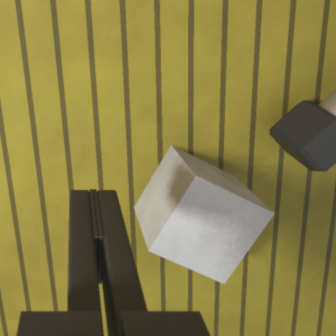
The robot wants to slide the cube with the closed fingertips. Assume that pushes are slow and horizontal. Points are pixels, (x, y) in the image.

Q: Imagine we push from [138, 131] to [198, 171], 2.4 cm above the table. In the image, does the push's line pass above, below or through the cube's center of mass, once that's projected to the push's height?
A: Above it

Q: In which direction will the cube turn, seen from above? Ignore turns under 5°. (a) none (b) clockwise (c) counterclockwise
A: b
